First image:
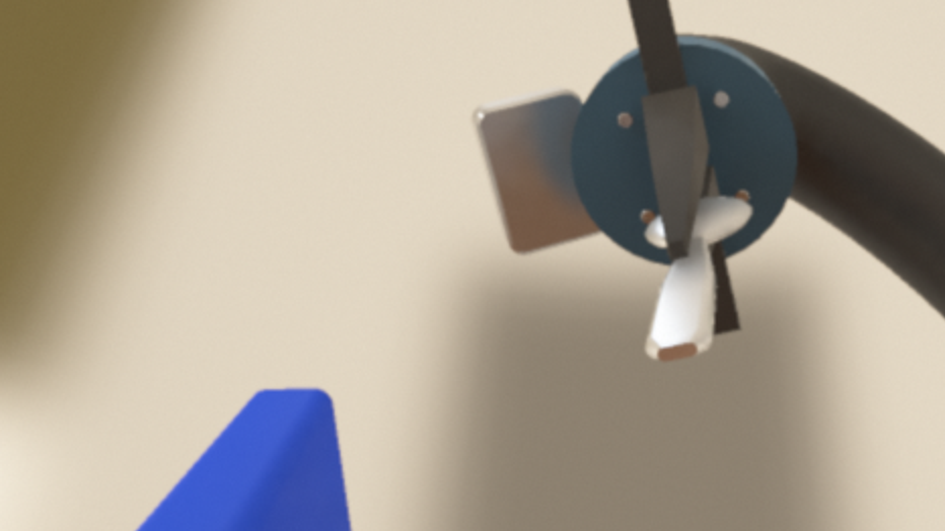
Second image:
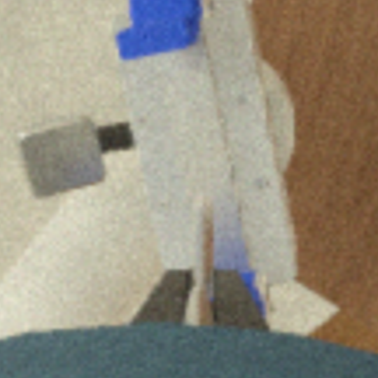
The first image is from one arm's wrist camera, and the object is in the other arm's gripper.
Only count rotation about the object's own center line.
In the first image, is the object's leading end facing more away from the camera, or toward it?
toward

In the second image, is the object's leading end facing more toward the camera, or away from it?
away

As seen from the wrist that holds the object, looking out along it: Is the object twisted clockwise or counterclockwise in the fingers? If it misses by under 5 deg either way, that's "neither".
neither

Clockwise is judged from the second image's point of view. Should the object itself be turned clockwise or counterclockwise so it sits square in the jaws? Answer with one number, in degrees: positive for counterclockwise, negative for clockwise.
0
